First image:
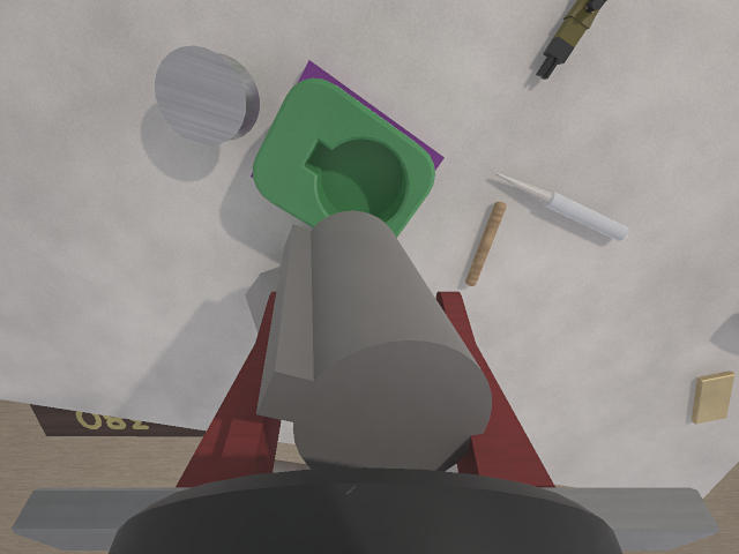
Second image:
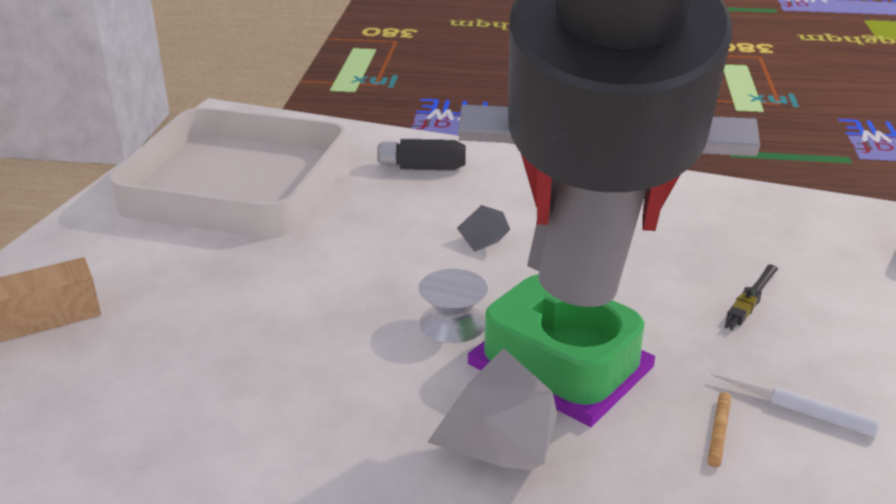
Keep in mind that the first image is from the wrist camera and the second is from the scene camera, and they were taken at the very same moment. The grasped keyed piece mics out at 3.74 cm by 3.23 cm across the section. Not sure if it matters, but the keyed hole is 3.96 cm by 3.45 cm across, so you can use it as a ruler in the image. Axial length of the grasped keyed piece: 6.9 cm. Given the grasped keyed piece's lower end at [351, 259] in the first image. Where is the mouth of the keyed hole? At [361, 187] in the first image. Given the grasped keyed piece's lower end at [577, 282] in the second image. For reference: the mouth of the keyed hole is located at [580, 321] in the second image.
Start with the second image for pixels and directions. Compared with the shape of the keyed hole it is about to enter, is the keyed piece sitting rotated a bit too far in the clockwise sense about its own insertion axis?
No
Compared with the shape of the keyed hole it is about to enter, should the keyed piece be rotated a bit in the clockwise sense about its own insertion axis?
Yes
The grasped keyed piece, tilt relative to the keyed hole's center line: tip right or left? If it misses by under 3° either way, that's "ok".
left
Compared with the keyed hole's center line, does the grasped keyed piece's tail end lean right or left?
right
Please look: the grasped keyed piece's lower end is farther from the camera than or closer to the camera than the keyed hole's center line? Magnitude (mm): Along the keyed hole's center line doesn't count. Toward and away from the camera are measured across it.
16.9 mm closer
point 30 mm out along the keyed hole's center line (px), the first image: [360, 207]
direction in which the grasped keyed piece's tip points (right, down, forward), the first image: [-0.14, -0.43, 0.89]
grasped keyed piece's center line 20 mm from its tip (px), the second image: [588, 241]
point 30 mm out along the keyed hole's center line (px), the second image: [585, 263]
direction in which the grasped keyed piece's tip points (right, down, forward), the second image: [-0.14, 0.83, 0.55]
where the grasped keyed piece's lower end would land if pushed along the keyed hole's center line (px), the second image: [572, 344]
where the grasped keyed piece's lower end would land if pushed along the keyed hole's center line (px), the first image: [353, 229]
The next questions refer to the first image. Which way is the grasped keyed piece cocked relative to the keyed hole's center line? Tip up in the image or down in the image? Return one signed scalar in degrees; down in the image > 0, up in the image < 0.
0
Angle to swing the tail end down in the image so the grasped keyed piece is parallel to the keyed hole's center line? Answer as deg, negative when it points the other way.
0
